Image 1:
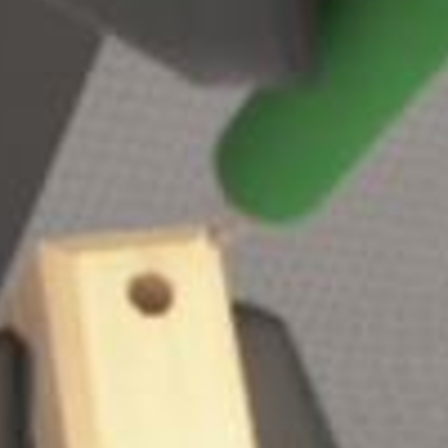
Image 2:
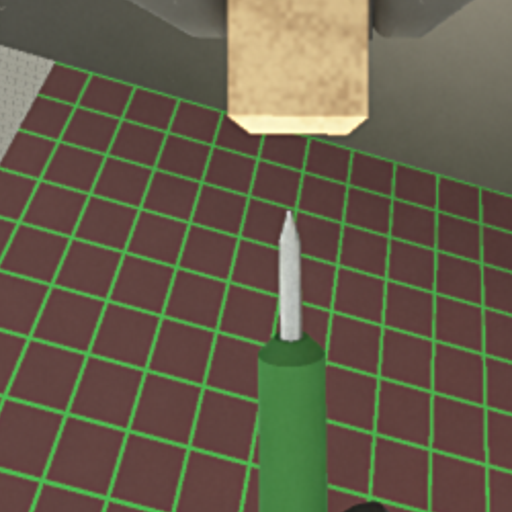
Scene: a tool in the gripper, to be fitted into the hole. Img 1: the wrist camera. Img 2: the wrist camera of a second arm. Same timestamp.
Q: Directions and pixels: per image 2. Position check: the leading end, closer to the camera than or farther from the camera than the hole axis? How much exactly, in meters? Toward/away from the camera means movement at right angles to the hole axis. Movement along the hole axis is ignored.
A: closer, 0.0003 m
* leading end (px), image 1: (209, 246)
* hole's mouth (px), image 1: (151, 292)
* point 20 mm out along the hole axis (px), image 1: (218, 203)
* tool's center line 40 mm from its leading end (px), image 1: (382, 27)
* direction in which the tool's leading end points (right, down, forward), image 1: [-0.33, 0.46, 0.82]
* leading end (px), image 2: (289, 210)
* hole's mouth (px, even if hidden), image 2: (301, 113)
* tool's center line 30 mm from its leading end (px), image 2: (292, 460)
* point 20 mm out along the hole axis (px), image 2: (301, 276)
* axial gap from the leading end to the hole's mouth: 0.0118 m
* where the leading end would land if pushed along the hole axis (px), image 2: (289, 113)
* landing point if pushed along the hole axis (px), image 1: (170, 295)
